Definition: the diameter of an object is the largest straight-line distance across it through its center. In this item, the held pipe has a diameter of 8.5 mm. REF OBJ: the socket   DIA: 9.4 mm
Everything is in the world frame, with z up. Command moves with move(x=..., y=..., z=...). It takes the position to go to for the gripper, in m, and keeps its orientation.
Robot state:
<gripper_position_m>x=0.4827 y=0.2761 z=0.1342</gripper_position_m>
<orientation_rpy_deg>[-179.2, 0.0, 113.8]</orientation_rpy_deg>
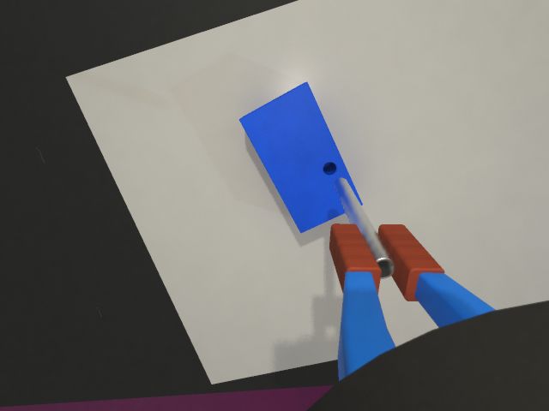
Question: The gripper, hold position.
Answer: move(x=0.4827, y=0.2761, z=0.1342)
